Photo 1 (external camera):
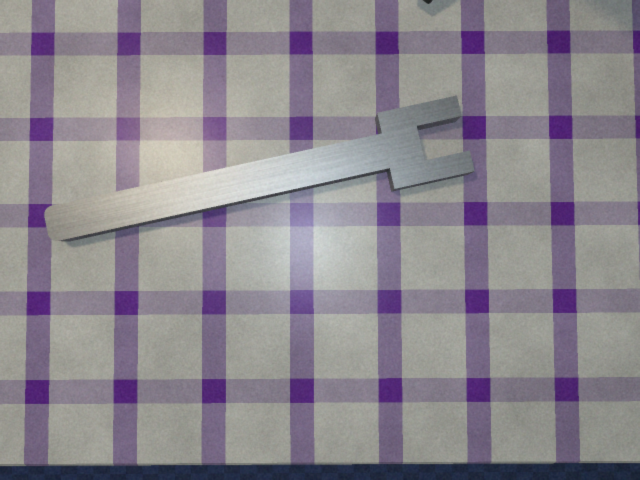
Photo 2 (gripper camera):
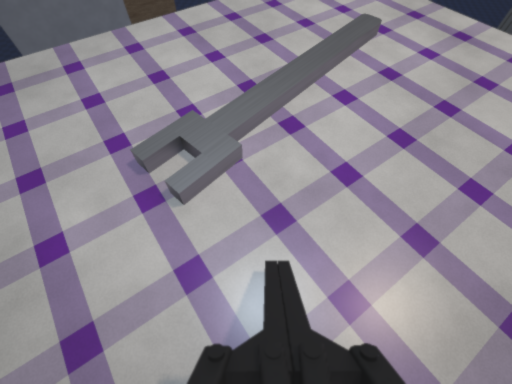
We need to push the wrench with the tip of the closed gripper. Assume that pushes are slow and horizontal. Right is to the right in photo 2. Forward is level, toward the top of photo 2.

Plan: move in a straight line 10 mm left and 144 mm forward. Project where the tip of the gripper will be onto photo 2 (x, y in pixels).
(255, 77)

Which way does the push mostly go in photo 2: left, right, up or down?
up

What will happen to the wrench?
It slides, and turns clockwise by about 15° (seen from above).
